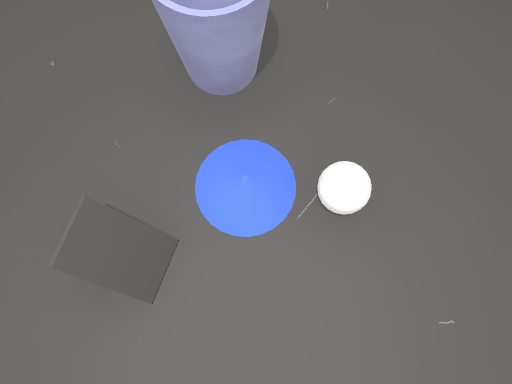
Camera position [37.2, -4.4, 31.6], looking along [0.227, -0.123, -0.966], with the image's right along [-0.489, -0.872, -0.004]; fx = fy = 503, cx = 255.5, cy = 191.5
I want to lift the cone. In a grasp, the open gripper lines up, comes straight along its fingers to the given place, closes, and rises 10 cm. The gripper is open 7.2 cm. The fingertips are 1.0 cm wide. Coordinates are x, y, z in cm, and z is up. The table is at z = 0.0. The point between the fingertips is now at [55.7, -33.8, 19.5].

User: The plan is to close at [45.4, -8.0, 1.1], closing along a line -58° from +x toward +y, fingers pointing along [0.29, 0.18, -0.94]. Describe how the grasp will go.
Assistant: It slips out of the fingers as they lift.
